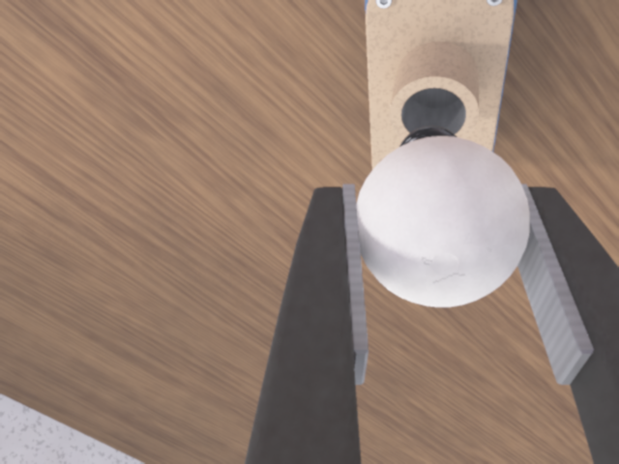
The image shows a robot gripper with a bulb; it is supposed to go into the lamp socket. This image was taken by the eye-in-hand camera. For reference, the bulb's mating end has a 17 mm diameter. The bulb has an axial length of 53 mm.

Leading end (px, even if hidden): (429, 157)
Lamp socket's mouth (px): (433, 115)
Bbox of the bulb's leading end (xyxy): [399, 127, 461, 185]
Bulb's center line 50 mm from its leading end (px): (443, 256)
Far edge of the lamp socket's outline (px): (430, 141)
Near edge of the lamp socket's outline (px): (435, 87)
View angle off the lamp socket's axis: 35°
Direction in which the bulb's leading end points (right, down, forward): [0.14, -0.46, 0.88]
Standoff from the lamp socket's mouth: 22.0 mm
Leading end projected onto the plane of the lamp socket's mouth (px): (434, 106)

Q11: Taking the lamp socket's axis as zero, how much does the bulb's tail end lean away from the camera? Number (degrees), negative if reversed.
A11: -19

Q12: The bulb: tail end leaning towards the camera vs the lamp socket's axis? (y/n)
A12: Yes

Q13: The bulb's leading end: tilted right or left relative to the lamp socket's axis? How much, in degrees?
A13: Left, 4°

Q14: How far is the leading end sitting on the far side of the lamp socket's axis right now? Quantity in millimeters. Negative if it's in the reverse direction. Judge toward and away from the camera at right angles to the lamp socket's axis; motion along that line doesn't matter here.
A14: -2.9
